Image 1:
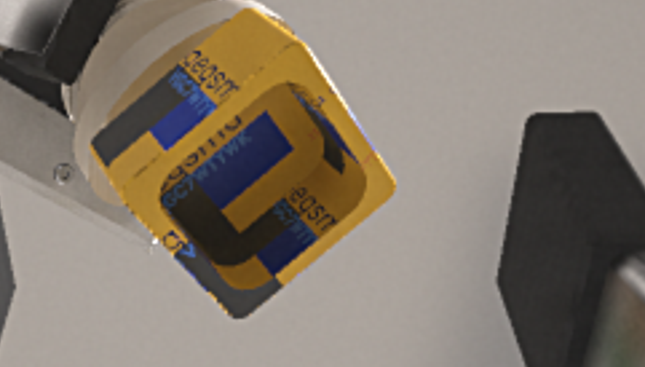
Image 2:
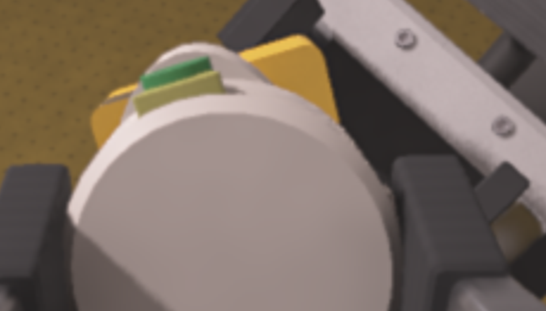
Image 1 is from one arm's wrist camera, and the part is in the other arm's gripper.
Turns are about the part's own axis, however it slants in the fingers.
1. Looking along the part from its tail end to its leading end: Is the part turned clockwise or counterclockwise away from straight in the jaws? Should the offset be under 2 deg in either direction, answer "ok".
counterclockwise
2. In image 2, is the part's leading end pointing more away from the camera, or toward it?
away
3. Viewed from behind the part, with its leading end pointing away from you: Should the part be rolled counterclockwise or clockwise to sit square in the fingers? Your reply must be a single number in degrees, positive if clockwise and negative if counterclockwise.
15
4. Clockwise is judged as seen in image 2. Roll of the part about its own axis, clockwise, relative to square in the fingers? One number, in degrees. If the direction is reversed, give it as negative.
-15
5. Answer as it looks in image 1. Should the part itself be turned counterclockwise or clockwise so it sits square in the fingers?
counterclockwise
